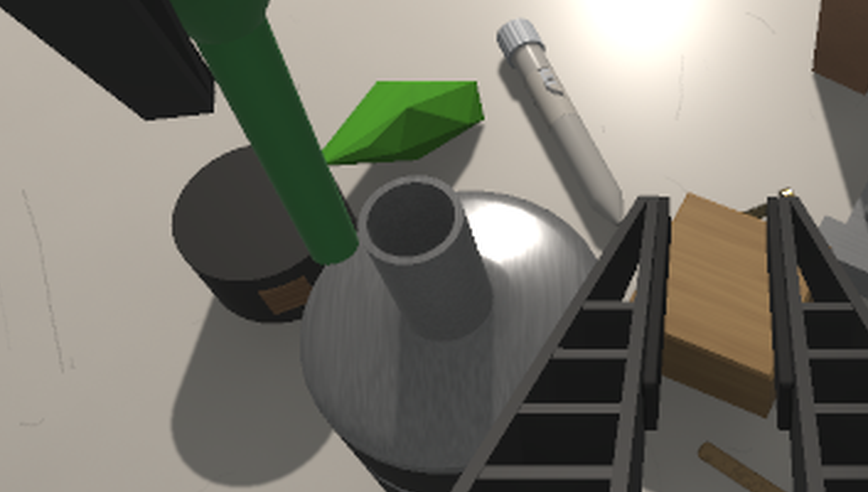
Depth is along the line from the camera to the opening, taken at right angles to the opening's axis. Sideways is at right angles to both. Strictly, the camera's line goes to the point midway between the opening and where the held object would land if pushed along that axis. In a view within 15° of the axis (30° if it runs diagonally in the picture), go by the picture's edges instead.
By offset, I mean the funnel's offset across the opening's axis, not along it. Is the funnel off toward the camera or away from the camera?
toward the camera
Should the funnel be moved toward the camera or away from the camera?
away from the camera
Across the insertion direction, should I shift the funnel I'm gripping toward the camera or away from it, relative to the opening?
I should shift it away from the camera.
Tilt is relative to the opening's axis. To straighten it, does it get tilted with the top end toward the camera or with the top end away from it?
Top toward
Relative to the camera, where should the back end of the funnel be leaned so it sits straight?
Toward the camera
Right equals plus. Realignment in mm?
12 mm
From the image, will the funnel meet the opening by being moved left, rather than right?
No
